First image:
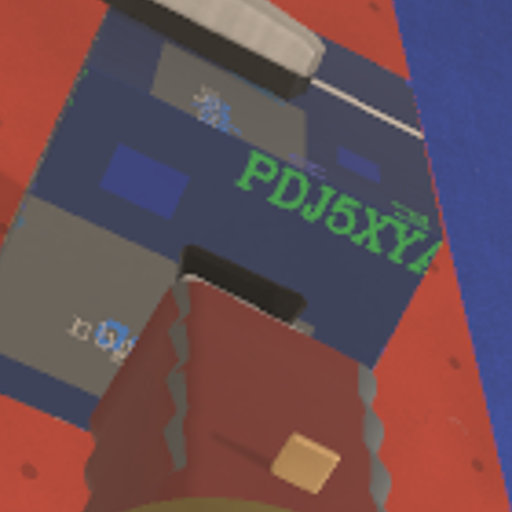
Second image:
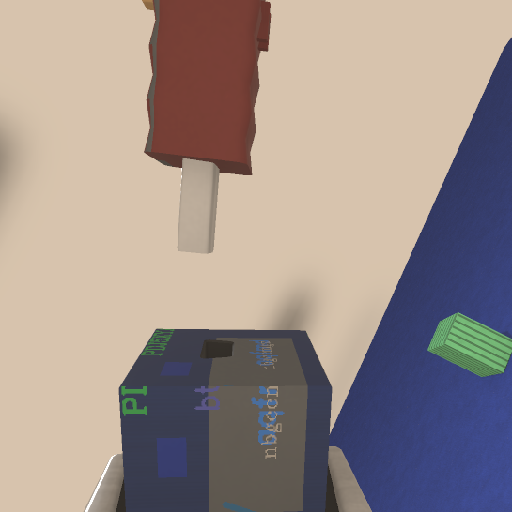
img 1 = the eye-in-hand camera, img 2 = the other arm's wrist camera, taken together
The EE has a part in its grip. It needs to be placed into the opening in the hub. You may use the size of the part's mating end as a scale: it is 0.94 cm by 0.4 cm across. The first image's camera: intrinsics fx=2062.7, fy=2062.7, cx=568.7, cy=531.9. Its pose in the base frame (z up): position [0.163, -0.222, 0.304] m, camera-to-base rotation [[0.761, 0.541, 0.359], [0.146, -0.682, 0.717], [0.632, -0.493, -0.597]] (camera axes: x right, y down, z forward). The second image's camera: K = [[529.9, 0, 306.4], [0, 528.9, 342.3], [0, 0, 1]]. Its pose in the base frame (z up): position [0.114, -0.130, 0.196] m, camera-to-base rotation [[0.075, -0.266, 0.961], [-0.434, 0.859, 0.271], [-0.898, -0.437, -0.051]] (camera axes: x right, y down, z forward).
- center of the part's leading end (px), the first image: (232, 324)
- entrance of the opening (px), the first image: (235, 297)
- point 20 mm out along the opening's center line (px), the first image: (226, 394)
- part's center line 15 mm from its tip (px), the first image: (234, 428)
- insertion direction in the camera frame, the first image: [-0.12, -0.43, 0.90]
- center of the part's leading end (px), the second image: (196, 251)
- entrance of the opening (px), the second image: (218, 348)
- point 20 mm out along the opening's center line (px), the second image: (217, 214)
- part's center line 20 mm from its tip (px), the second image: (206, 103)
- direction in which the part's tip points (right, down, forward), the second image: [-0.11, 0.98, 0.19]
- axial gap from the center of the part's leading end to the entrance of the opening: 0.0148 m
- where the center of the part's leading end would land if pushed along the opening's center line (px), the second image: (198, 350)
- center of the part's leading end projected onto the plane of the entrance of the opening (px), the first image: (238, 257)
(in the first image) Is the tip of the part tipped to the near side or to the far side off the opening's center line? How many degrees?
5.5° to the near side
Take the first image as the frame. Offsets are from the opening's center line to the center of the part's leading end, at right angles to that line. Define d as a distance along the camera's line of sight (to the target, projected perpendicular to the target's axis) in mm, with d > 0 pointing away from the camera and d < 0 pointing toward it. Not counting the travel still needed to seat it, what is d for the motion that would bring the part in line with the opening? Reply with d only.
3.1
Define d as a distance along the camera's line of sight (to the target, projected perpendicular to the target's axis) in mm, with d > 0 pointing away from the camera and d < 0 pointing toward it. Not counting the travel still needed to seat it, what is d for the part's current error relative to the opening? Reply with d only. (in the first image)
-3.1
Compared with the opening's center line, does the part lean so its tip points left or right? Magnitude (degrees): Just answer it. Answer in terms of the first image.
2.3° left
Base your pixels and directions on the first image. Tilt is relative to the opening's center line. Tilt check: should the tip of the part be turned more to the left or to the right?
right
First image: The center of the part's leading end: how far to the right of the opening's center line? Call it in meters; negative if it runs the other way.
0.0000
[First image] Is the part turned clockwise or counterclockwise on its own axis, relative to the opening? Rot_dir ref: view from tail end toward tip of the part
clockwise
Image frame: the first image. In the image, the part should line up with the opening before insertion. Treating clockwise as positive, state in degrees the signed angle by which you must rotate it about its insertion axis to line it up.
-4.2°
